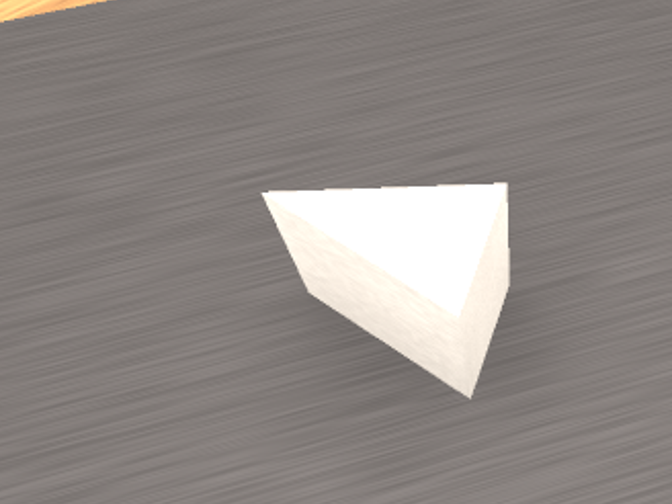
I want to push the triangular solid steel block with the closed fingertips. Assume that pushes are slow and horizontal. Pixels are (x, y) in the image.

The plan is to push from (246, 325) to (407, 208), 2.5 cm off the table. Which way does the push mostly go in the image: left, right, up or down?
right

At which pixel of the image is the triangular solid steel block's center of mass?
(419, 281)

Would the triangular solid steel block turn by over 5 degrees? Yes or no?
Yes
